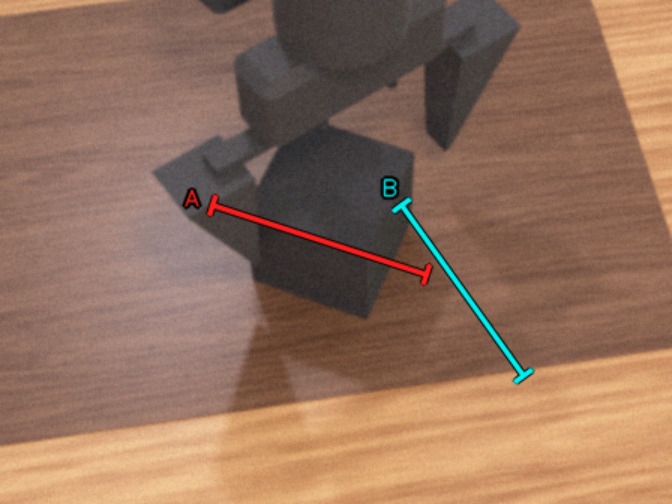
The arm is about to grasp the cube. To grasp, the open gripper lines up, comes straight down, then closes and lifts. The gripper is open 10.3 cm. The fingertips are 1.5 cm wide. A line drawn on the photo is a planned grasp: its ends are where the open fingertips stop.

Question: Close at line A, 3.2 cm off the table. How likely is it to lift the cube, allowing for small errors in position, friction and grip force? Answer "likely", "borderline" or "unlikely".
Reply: likely
